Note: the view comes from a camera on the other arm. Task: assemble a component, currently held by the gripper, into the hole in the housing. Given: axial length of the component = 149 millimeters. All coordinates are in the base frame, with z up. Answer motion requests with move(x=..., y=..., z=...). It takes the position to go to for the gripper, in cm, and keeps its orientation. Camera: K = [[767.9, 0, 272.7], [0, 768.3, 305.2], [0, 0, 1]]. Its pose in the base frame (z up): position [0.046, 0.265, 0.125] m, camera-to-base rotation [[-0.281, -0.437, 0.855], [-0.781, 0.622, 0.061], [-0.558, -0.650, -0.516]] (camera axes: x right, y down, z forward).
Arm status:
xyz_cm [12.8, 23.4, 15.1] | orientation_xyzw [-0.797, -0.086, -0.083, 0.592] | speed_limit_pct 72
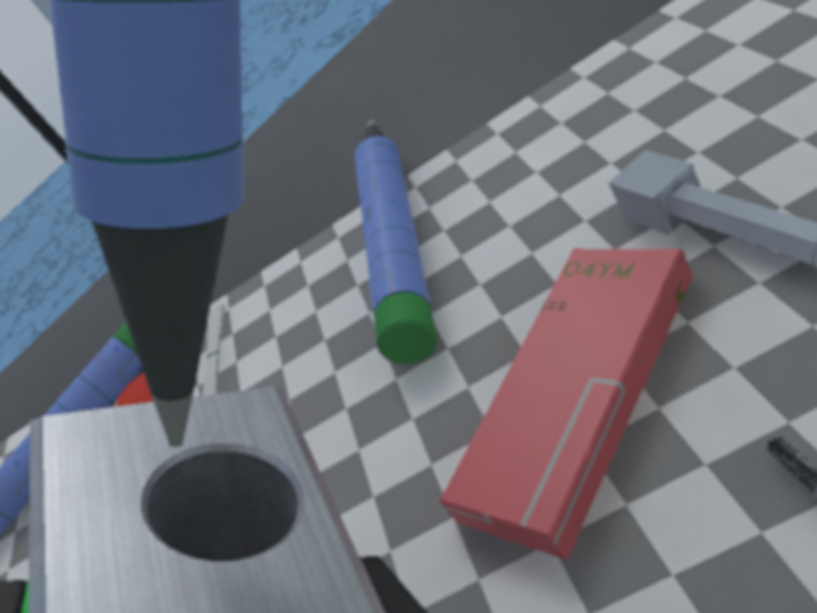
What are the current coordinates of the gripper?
[12.8, 23.4, 15.1]
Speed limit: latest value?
72%
